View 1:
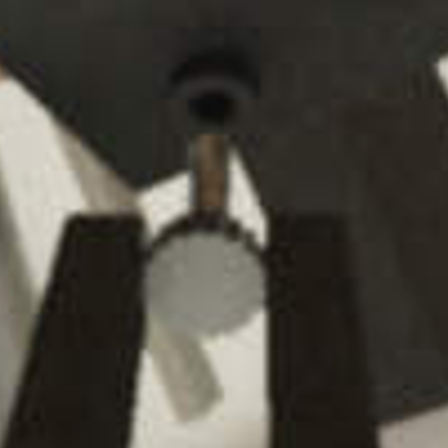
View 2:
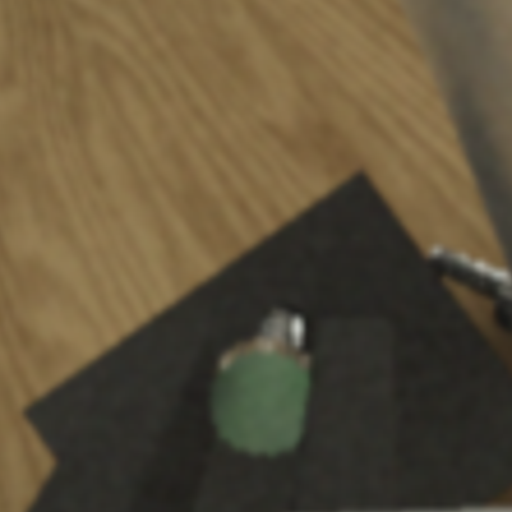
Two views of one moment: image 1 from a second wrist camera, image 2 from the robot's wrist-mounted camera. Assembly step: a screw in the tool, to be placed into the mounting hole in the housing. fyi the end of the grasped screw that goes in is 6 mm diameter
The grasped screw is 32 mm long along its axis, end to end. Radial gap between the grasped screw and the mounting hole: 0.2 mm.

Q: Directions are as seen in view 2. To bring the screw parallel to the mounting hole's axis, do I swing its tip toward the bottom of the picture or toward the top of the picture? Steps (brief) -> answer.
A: Tip at (281, 327)
30 mm back along its center line: (265, 398)
If it were straight, that would be at (265, 320)
The difference has a component of 77.2 px toward the bottom of the picture
At about 7.8 px/mm, that's 77.2 / 7.8 = 9.9 mm
Its rear end leans asin(9.9 / 30) = 19° that way, so its tip points toward the top of the picture
Final answer: Down
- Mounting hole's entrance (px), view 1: (213, 109)
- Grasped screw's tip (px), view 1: (211, 151)
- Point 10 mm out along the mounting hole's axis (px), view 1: (210, 162)
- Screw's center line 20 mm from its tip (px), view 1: (207, 230)
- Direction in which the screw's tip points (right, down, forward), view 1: [0.02, -0.33, 0.94]
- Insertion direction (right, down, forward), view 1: [0.03, -0.62, 0.78]
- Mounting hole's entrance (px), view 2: (286, 329)
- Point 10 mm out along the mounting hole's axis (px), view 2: (281, 327)
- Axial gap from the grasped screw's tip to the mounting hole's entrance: 8.1 mm
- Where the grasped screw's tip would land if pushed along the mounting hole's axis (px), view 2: (285, 329)
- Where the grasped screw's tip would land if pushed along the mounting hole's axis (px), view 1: (214, 109)
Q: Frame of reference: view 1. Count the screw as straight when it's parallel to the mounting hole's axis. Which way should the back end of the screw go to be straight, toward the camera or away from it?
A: Away from the camera, by 19°.
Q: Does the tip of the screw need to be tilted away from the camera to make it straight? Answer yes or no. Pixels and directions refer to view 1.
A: no
